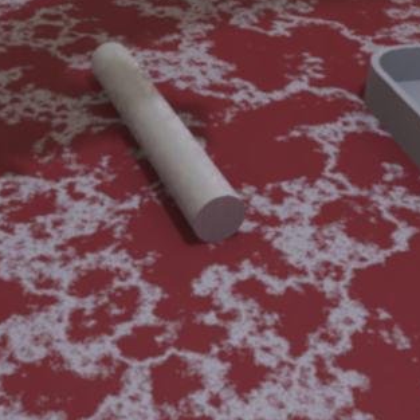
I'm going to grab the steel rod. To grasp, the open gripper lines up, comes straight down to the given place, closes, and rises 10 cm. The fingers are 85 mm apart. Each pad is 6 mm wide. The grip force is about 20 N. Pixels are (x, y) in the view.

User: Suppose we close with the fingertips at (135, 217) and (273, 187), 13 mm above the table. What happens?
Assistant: It swings in the fingers, since they grip too far from its center of mass.
